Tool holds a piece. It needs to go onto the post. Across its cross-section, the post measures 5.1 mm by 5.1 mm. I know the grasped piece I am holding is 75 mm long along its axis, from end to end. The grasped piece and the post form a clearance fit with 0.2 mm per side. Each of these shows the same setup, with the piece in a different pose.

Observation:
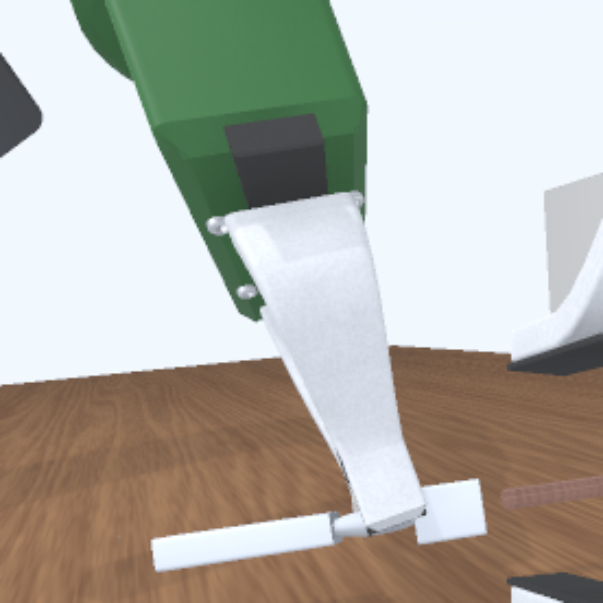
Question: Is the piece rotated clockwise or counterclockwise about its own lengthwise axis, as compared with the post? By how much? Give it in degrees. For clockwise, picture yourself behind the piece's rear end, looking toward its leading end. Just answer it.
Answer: Counterclockwise, 16 deg
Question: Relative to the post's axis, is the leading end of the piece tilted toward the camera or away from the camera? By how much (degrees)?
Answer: Toward, 6 deg
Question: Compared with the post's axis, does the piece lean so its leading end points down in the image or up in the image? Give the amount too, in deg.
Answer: 0 deg
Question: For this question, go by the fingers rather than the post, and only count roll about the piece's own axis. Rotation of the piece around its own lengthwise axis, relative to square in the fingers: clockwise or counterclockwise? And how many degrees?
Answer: Clockwise, 6 deg
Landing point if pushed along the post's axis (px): (504, 502)
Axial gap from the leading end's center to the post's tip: 5.9 mm

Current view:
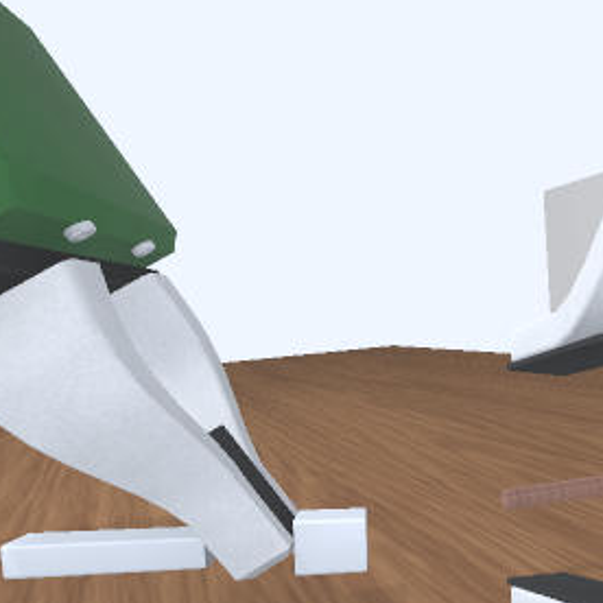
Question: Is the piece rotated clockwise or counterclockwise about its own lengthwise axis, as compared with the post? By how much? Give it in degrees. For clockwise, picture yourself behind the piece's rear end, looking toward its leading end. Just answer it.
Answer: Counterclockwise, 6 deg
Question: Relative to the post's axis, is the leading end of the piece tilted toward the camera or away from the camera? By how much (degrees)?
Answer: Away, 1 deg
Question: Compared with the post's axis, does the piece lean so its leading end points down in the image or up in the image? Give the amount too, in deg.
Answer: Down, 6 deg
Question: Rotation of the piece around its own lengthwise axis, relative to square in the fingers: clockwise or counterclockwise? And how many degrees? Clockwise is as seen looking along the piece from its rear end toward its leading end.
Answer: Counterclockwise, 6 deg
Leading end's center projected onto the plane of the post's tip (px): (501, 518)
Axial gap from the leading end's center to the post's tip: 34.9 mm

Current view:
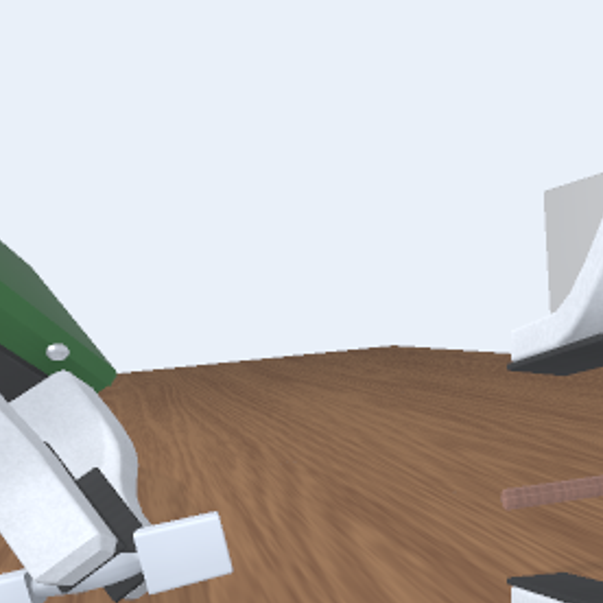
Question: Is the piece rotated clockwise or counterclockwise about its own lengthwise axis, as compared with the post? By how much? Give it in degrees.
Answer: Counterclockwise, 11 deg
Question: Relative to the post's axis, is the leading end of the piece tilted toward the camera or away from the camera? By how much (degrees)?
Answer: Away, 14 deg
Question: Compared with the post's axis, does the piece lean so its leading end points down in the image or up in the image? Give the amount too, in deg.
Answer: Up, 6 deg
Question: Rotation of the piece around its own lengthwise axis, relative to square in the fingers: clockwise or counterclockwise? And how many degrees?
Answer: Clockwise, 25 deg
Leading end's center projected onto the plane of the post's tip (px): (501, 500)
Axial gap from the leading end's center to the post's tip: 66.4 mm

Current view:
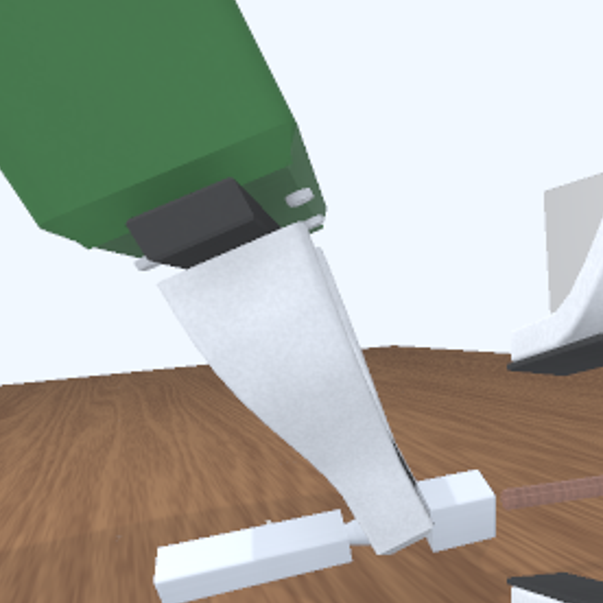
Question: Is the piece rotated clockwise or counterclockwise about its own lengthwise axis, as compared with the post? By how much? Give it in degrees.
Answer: Clockwise, 18 deg
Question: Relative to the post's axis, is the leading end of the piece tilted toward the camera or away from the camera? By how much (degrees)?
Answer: Away, 7 deg
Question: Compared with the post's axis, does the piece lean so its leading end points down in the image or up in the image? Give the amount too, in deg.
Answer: Up, 4 deg
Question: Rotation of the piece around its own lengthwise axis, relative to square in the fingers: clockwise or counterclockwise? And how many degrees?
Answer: Clockwise, 18 deg
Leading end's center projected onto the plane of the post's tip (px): (501, 500)
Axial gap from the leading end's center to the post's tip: 3.8 mm

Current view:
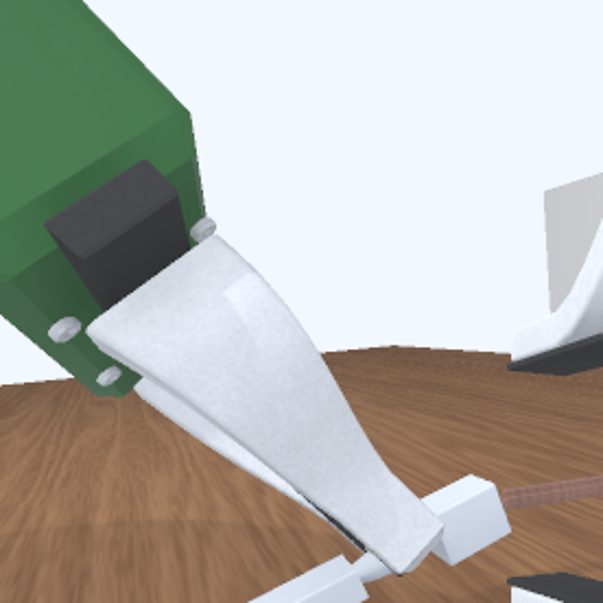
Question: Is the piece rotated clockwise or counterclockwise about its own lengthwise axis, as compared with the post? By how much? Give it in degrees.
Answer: Counterclockwise, 1 deg
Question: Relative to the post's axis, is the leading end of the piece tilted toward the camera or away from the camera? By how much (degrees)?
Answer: Away, 11 deg
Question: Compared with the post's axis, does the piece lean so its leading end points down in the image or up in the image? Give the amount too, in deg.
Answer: Up, 19 deg
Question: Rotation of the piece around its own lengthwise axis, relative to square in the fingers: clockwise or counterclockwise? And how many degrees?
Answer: Clockwise, 16 deg
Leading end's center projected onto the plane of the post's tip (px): (508, 499)
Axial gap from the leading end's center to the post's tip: 4.4 mm

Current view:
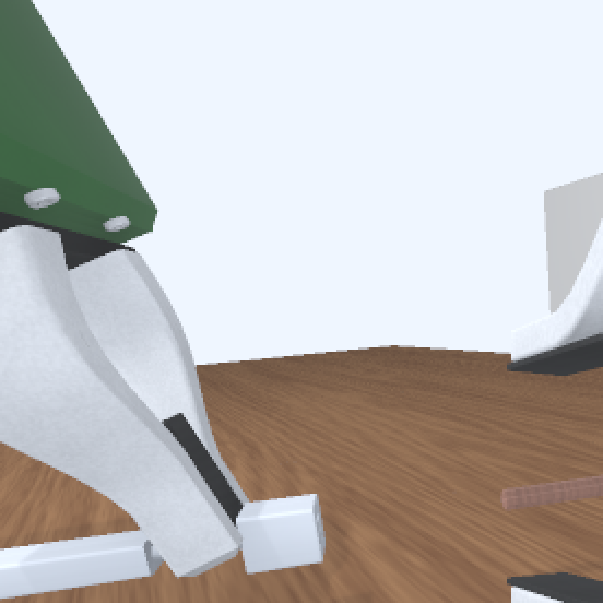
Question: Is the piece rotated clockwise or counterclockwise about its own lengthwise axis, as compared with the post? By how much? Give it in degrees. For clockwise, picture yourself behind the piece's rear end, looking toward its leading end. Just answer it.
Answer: 0 deg
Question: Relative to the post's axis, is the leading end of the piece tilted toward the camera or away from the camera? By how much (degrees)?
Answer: 0 deg
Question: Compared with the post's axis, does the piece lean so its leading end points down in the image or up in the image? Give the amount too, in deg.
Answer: 0 deg
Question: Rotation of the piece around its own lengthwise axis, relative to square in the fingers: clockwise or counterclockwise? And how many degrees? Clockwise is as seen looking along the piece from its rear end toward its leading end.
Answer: 0 deg
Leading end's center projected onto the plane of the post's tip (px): (501, 500)
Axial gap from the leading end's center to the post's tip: 45.2 mm

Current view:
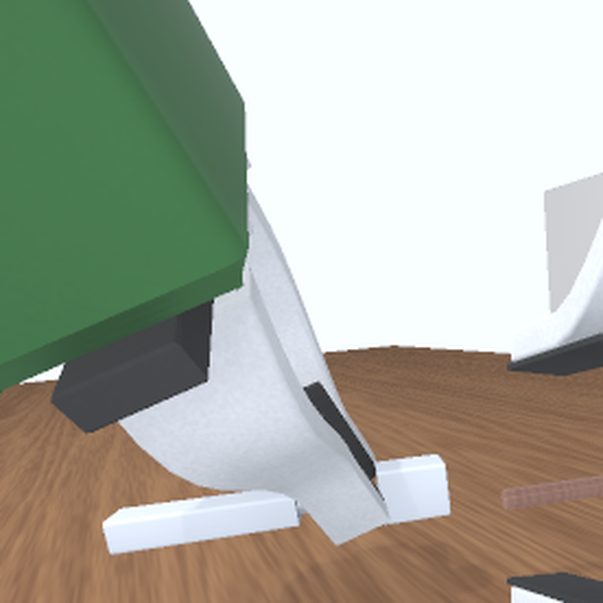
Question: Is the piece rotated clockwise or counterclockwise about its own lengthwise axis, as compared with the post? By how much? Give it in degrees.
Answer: Counterclockwise, 2 deg
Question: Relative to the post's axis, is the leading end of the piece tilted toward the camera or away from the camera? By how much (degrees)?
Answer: Away, 2 deg
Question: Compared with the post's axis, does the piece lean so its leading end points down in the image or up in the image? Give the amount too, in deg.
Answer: Up, 1 deg
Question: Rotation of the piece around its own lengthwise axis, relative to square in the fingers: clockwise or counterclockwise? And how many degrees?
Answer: Counterclockwise, 28 deg
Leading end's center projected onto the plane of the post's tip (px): (496, 476)
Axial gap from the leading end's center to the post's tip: 13.8 mm

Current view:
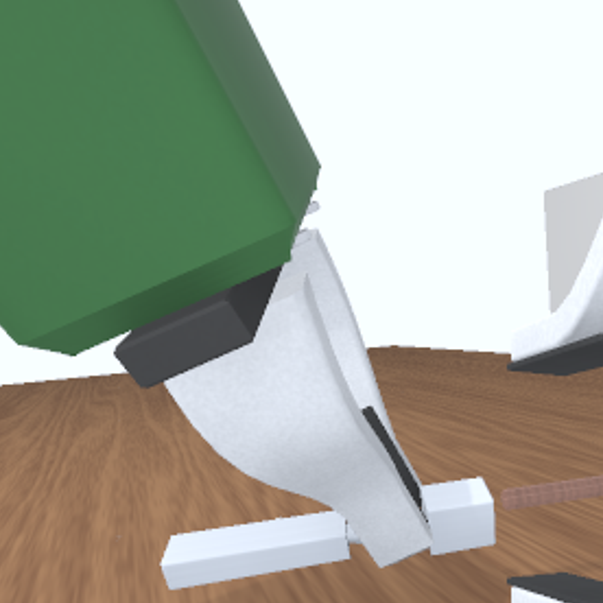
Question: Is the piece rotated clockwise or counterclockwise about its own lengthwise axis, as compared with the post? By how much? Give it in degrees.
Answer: Clockwise, 12 deg
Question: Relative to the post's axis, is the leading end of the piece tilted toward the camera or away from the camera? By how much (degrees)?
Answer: Away, 1 deg
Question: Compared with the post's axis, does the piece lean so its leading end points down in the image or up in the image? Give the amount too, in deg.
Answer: Up, 1 deg
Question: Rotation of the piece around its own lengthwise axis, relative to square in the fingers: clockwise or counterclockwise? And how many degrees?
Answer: Counterclockwise, 3 deg
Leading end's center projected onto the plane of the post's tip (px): (501, 508)
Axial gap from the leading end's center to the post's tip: 3.4 mm
